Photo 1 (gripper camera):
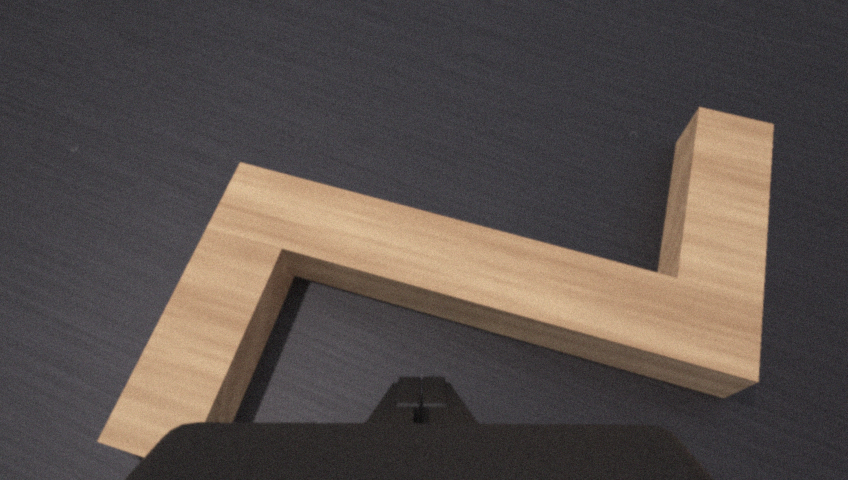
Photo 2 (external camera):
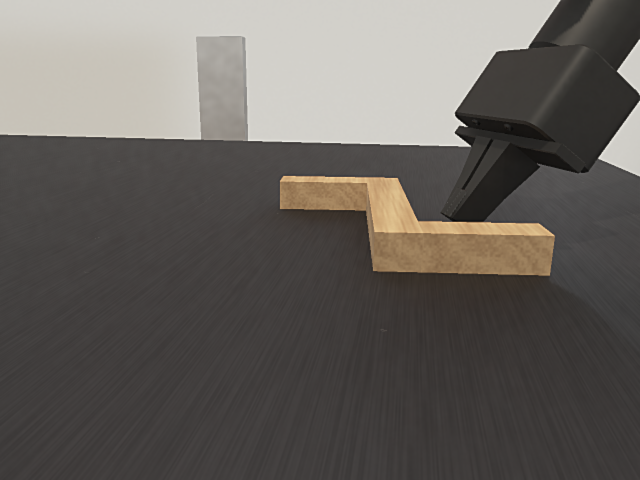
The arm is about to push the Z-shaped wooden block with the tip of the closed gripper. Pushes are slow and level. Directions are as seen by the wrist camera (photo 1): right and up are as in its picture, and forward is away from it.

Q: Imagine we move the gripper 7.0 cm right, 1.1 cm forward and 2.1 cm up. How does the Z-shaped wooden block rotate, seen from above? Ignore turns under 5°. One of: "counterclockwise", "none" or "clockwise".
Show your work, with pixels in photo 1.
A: The push goes from (421, 411) to (682, 321).
In photo 1, it goes mostly right.
The center of mass is at (474, 276). Projected to the push's height, it's at (474, 281).
The push's line passes below the center of mass.
Pushing right, below the center of mass, turns it counterclockwise.
Answer: counterclockwise
